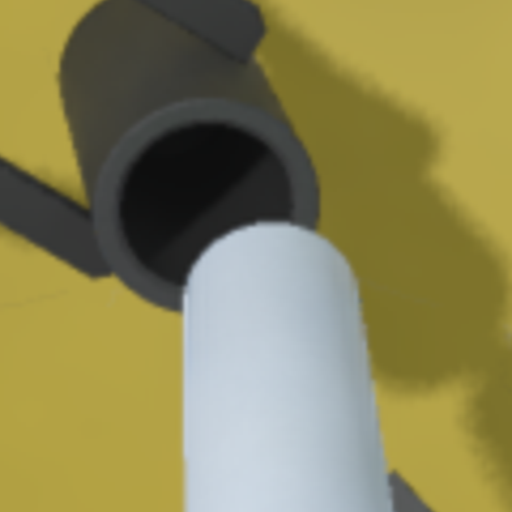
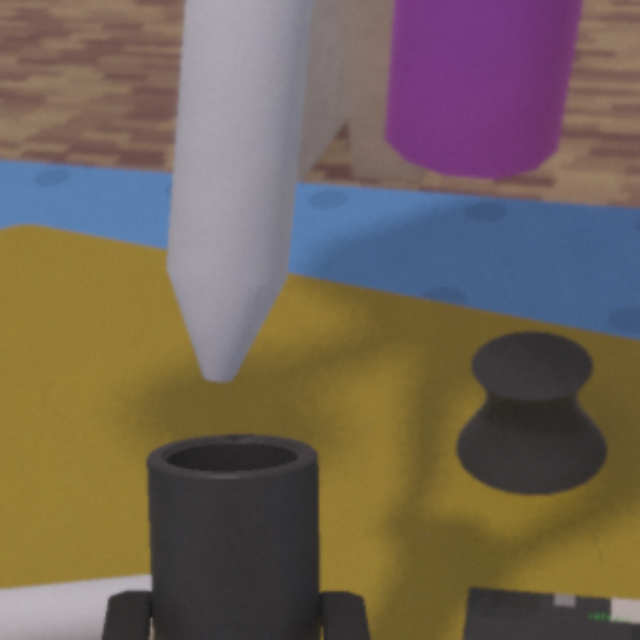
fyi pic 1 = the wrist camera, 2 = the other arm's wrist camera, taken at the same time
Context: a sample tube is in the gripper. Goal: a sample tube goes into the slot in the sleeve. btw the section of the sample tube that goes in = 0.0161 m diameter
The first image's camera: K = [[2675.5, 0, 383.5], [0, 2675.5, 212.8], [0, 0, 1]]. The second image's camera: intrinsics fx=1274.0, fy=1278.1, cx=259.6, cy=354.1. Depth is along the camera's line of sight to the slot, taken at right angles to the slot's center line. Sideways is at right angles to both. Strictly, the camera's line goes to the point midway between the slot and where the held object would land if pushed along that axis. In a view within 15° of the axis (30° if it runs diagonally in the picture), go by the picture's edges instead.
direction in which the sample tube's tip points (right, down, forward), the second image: [-0.09, 0.97, 0.23]
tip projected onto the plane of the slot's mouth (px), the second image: (220,445)

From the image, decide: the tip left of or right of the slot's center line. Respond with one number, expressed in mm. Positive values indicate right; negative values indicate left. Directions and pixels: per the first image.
4

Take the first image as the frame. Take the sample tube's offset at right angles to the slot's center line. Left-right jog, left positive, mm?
4 mm
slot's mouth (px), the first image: (208,209)
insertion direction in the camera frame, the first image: [-0.18, -0.31, 0.93]

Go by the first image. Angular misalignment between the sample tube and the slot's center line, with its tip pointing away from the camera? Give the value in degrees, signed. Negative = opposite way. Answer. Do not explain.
-1.0

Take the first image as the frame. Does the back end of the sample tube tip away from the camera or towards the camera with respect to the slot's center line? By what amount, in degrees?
1.0° away
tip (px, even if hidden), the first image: (266,244)
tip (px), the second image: (218,377)

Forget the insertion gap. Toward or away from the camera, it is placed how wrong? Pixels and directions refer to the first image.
Too far away from the camera

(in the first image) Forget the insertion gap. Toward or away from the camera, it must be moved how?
Toward the camera
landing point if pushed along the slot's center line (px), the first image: (253,214)
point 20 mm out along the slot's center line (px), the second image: (228,303)
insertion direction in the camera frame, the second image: [0.02, 0.99, 0.17]
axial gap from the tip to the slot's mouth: 9 mm
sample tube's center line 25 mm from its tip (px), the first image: (275,352)
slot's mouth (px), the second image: (232,453)
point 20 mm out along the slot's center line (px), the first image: (234,275)
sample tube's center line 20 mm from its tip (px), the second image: (230,230)

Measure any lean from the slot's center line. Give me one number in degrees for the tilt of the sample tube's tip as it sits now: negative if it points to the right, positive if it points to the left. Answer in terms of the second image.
+6.2°

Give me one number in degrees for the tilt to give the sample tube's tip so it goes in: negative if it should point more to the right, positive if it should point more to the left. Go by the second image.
-6.2°

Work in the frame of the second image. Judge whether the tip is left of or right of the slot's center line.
left

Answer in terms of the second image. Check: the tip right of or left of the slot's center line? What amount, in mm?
2 mm left

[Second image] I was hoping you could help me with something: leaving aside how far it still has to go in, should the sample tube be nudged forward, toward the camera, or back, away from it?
forward

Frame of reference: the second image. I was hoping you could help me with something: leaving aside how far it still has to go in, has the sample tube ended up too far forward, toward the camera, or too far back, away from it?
back
